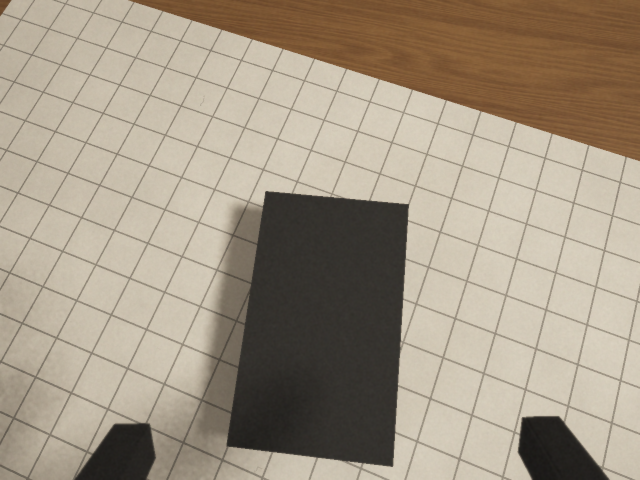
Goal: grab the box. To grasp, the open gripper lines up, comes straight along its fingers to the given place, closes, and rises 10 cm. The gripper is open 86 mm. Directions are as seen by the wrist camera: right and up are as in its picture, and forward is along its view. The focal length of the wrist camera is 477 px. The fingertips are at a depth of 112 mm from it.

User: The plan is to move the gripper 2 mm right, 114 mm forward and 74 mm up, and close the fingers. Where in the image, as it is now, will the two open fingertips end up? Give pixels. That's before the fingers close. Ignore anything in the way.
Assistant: (240, 184) and (421, 179)

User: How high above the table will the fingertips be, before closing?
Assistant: 26 mm

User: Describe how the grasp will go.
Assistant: It slips out as the fingers close.
